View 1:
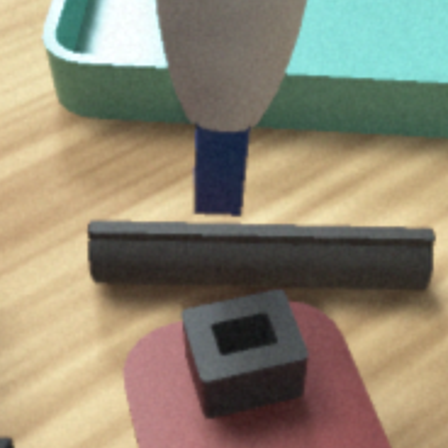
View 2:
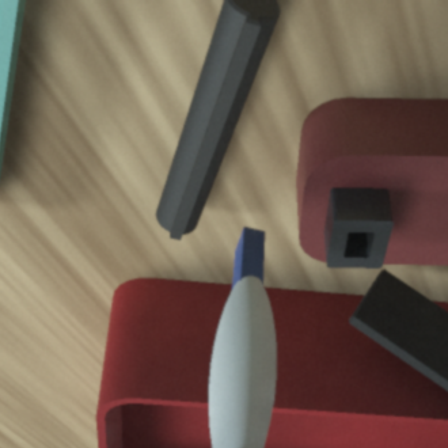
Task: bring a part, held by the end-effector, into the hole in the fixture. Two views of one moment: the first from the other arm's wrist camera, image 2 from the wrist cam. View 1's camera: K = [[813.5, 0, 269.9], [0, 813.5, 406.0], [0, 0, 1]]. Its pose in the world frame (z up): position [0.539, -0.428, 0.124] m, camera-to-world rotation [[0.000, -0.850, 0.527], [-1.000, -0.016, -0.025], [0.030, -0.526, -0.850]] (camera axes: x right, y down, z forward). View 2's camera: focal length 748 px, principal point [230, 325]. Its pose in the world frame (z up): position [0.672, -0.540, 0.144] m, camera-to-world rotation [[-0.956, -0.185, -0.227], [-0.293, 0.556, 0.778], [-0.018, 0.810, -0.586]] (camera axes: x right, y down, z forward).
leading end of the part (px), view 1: [217, 205]
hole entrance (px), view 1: [244, 333]
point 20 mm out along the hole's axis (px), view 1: [244, 235]
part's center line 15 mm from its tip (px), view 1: [222, 124]
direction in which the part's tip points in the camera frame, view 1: [-0.10, 0.57, 0.81]
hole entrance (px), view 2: [358, 245]
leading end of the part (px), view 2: [250, 240]
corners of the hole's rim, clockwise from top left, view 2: [348, 231], [375, 232], [369, 258], [343, 257]
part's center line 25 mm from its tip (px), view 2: [245, 325]
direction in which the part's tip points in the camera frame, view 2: [0.05, -0.75, 0.65]
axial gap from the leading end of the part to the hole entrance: 1.3 mm
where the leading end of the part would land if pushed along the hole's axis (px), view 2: [250, 236]
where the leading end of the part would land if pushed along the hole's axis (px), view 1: [217, 211]
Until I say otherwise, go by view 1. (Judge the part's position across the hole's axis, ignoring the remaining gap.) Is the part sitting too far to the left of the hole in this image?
Yes
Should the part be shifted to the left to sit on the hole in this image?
No
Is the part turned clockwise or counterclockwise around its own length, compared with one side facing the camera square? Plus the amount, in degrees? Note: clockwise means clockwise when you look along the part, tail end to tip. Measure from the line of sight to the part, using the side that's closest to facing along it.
3 degrees counterclockwise
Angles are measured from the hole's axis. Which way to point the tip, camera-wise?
Away from the camera.
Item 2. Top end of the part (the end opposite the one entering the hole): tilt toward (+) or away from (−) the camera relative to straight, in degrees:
-3°
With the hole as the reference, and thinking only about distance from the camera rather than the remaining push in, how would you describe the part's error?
Further from the camera than the target
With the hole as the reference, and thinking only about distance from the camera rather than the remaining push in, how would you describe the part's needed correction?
Closer to the camera
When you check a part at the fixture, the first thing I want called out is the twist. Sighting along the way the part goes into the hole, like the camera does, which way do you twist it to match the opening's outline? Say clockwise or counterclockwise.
counterclockwise
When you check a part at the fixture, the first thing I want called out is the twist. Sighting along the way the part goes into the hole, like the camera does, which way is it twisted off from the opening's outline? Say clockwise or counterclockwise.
clockwise
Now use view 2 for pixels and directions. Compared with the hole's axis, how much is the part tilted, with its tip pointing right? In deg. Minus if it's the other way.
2
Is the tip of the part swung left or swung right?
It's swung right.
